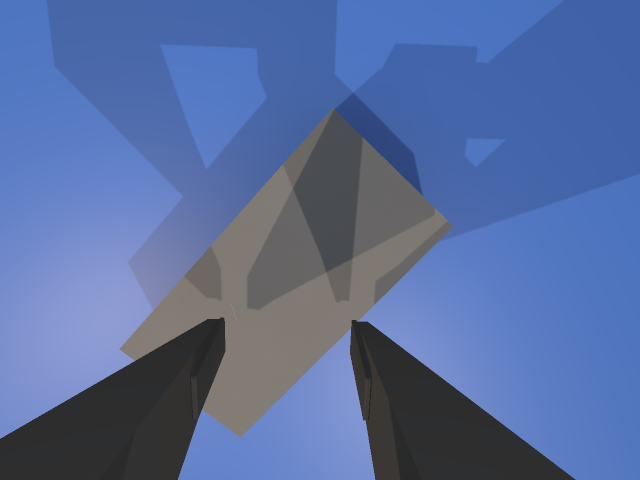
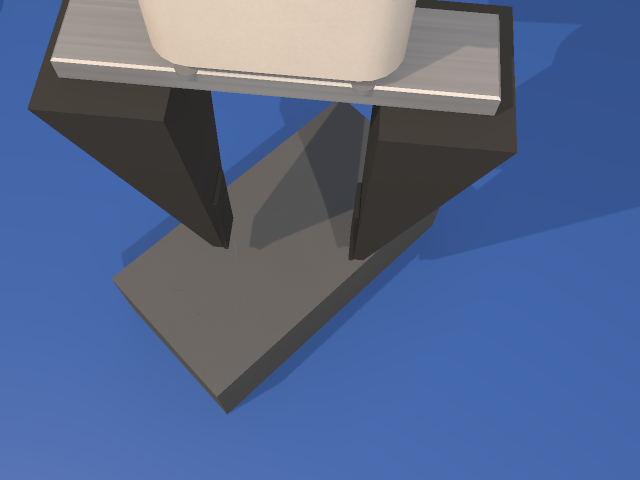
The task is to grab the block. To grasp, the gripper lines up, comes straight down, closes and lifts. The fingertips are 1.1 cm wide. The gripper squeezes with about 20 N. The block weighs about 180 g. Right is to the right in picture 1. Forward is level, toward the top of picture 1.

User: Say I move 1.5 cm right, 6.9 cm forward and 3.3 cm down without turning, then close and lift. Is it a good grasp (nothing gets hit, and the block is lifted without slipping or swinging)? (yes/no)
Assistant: no

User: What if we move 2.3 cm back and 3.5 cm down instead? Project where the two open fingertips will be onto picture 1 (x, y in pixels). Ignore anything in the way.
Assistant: (246, 345) and (340, 347)

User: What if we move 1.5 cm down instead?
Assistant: (234, 313) and (346, 315)

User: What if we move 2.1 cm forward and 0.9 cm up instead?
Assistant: (213, 278) and (355, 281)
